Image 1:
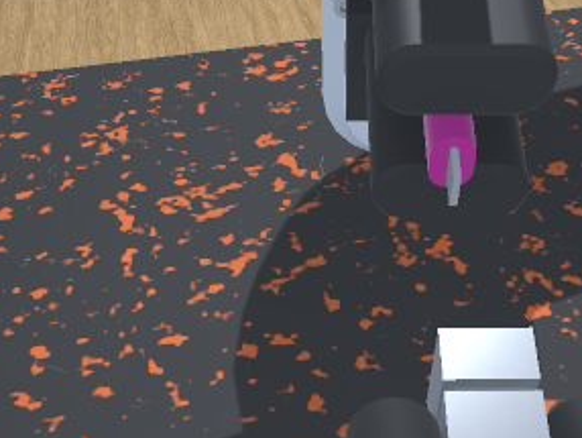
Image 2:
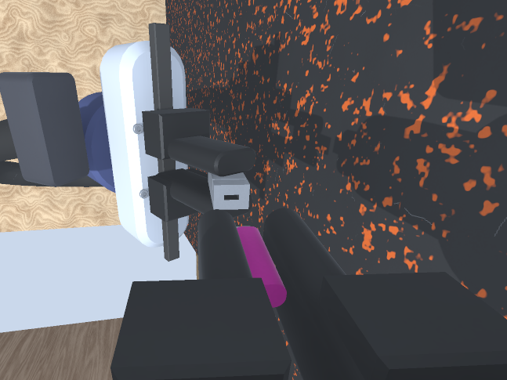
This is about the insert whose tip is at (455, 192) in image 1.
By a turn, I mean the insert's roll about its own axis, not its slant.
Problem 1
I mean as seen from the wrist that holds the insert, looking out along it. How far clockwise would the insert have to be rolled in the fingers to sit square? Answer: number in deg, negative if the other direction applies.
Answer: 0
